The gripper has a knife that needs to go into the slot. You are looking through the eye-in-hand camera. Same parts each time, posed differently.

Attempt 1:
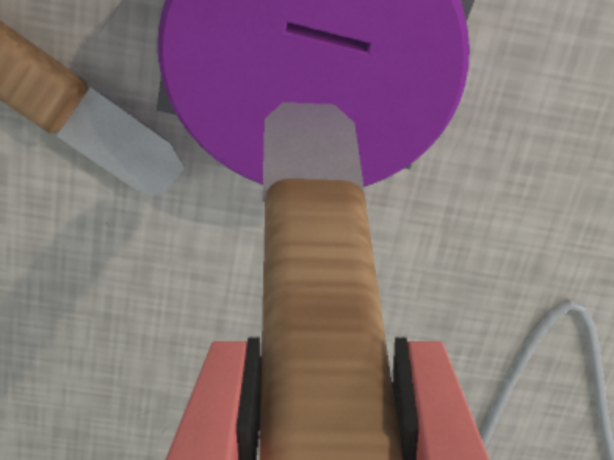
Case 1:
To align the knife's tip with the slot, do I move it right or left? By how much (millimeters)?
Right, 3.3 mm
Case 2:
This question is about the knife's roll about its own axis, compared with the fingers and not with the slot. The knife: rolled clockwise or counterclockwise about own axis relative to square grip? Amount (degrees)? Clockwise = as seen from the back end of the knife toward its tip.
Clockwise, 4°
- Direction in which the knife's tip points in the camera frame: [-0.05, -0.64, 0.77]

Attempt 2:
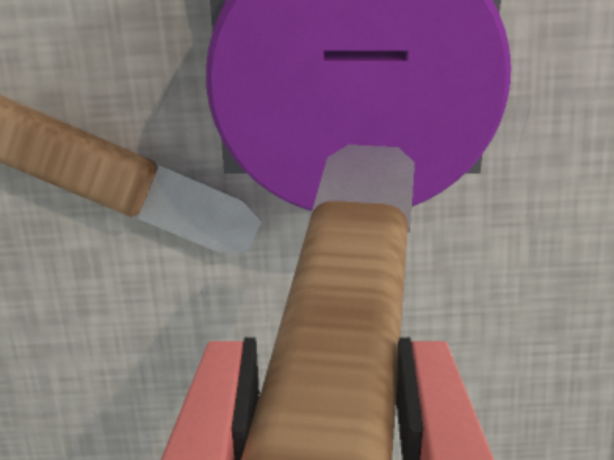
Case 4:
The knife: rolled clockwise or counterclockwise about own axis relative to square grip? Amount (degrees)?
0°
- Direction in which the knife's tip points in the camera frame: [0.12, -0.52, 0.84]

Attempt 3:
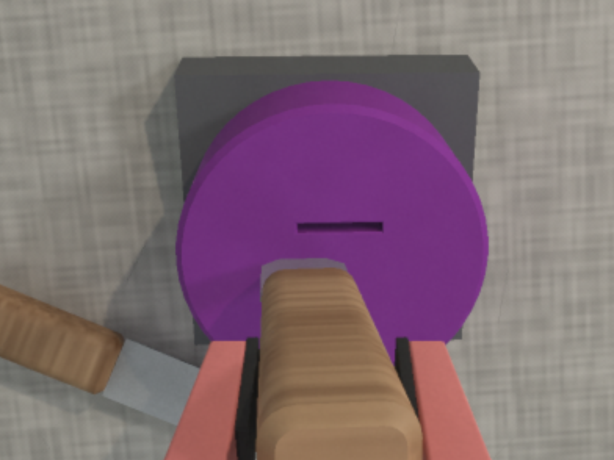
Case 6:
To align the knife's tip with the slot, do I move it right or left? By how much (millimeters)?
Right, 9.9 mm
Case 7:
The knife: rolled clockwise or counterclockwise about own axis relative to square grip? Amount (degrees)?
Counterclockwise, 1°
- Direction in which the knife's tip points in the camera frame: [-0.07, -0.18, 0.98]
